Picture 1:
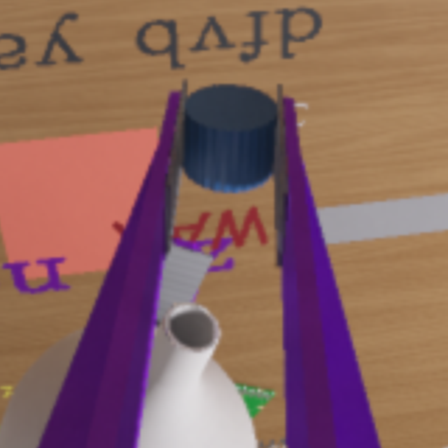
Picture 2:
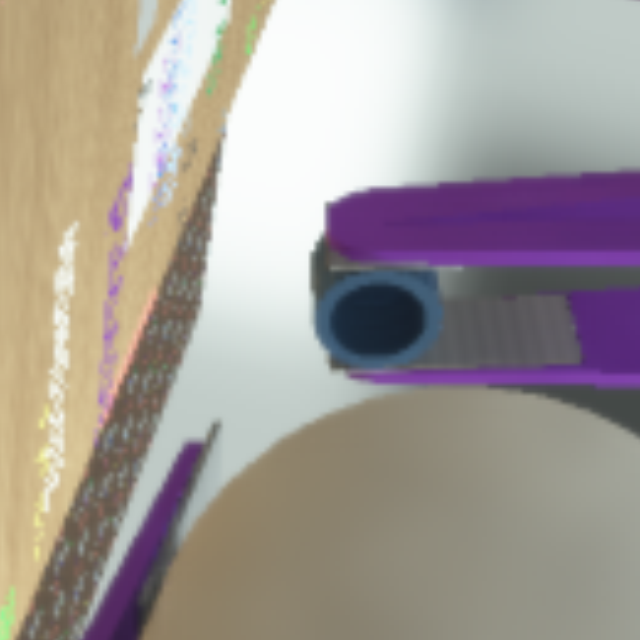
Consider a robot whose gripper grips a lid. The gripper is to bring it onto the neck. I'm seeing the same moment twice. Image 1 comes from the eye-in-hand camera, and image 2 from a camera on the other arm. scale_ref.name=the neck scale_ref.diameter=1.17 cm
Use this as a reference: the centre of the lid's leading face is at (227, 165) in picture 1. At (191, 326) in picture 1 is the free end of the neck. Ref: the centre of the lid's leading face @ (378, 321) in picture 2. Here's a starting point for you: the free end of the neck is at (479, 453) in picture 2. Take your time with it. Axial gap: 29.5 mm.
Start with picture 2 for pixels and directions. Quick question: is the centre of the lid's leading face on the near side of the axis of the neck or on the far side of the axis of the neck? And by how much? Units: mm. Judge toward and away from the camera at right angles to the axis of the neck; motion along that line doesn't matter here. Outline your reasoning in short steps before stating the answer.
Picture 2: leading end at (378, 321), neck at (479, 453)
Picture 1: leading end at (227, 165), neck at (191, 326)
Let g be the gap along the axis, d the offset away from picture 2's camera, and s the offset to the right in picture 2
s ≈ -15.3 mm
In picture 2 it looks 17.1 mm out along the axis: 0.48 g - 0.87 d - 0.08 s = 17.1
In picture 1 it looks 29.1 mm out along the axis: 0.64 g + 0.3 d - 0.71 s = 29.1
Solving: g = 29.4 mm, d = -2.0 mm
So: near side, 2.0 mm
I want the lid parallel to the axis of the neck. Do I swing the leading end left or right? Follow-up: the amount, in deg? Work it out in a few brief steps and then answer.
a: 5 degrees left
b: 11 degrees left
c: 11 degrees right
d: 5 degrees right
Leading end at (378, 321)
10 mm back along its center line: (373, 275)
If it were straight, that would be at (384, 293)
The difference has a component of 13.0 px left
At about 6.98 px/mm, that's 13.0 / 6.98 = 1.9 mm
Its back end leans asin(1.9 / 10) = 11° that way, so its leading end points right
So: b
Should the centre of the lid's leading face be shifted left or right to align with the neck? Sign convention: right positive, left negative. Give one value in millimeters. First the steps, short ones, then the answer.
Leading end at (378, 321), neck at (479, 453)
Gap along the axis ≈ 29.5 mm
Pushed straight on, it lands at (355, 419)
Its miss has a component of 127.8 px left
Scale that way ≈ 8.33 px/mm
Offset = 127.8 / 8.33 = 15.3 mm
So: 15.3
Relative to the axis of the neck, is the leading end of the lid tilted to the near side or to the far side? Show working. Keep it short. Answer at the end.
Leading end at (378, 321)
10 mm back along its center line: (373, 275)
If it were straight, that would be at (384, 293)
The difference has a component of 17.3 px to the near side
At about 6.44 px/mm, that's 17.3 / 6.44 = 2.7 mm
Its back end leans asin(2.7 / 10) = 16° that way, so its leading end points to the far side
So: far side
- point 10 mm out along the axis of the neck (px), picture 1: (207, 295)
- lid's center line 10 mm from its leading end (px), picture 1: (230, 121)
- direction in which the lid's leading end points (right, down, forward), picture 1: [-0.05, 0.92, 0.39]
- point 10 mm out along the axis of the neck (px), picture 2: (481, 415)
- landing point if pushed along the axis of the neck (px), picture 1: (182, 262)
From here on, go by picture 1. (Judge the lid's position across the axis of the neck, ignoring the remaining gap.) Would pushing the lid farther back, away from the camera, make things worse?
Yes
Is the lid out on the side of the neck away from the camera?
Yes
